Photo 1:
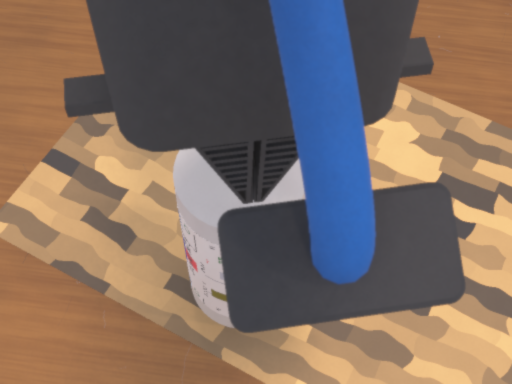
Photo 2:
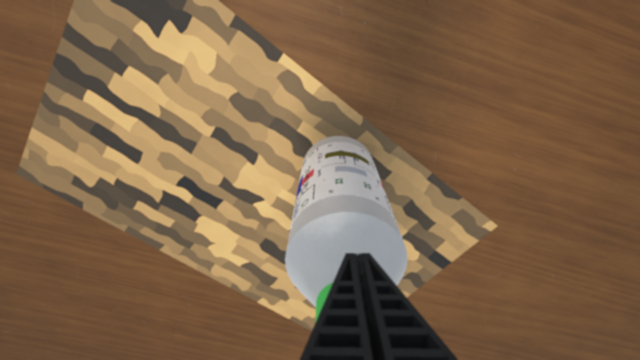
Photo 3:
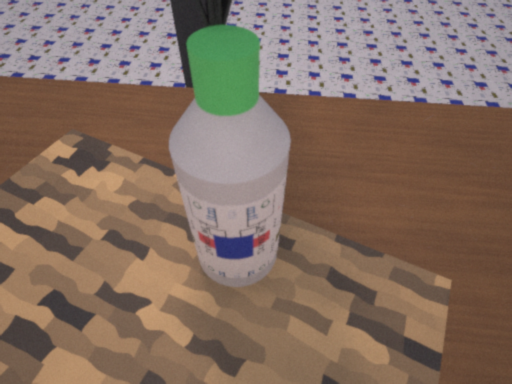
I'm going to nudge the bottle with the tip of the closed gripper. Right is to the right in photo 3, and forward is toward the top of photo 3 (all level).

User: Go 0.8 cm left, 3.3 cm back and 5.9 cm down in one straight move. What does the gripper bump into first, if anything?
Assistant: The bottle
